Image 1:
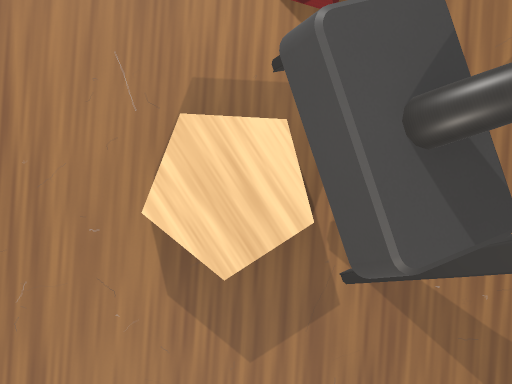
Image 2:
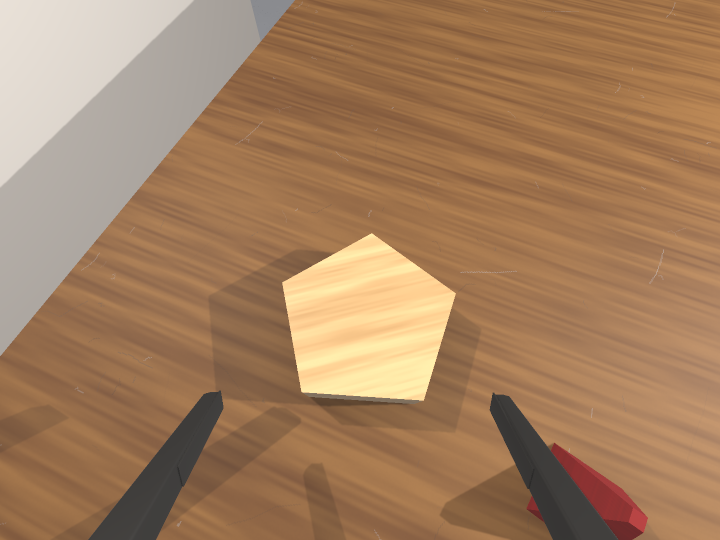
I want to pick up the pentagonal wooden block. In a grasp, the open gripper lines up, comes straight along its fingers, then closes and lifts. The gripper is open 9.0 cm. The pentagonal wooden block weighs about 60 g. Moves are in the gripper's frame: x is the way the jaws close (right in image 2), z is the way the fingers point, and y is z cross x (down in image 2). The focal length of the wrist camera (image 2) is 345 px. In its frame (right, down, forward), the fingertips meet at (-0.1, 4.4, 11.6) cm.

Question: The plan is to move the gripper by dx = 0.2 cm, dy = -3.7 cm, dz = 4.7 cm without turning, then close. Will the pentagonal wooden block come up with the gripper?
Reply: No.

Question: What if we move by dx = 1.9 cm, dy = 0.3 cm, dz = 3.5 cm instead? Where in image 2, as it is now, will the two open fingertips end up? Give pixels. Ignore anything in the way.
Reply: (298, 347) and (506, 349)

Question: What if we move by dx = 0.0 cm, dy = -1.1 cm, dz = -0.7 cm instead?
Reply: (209, 384) and (503, 387)

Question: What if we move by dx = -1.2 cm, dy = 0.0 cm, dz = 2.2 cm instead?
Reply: (212, 360) and (441, 362)

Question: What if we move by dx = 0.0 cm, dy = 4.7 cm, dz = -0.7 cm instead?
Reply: (231, 517) and (479, 518)

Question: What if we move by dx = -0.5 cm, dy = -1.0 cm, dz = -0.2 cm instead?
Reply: (199, 379) and (482, 381)

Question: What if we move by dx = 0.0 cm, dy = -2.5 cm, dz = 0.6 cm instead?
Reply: (218, 325) and (496, 328)

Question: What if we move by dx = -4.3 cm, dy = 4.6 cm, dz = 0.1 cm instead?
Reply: (126, 491) and (361, 492)
